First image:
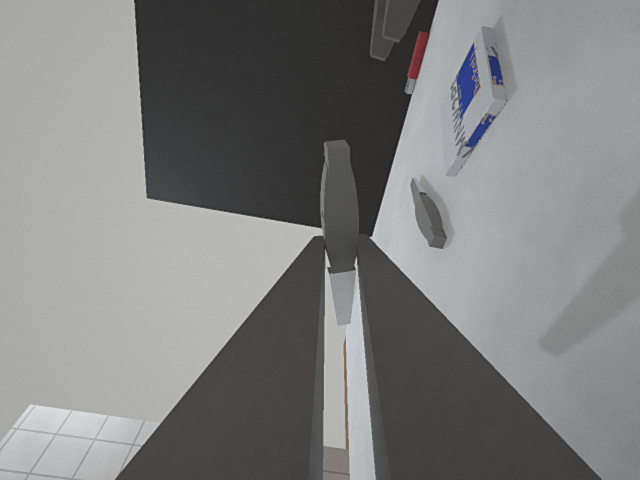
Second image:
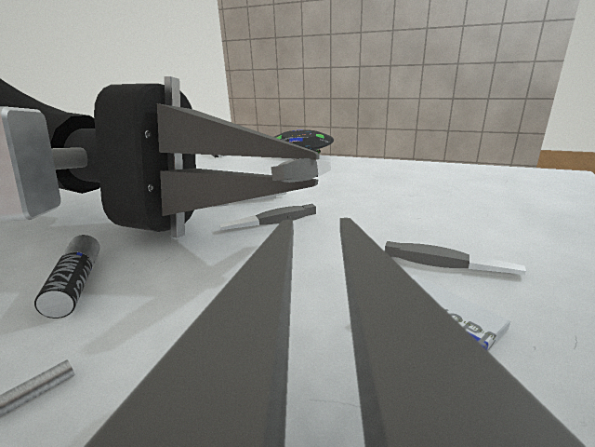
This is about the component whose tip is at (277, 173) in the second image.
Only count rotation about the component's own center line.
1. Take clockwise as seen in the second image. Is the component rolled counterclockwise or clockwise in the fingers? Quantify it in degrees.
Counterclockwise, 10.3 degrees
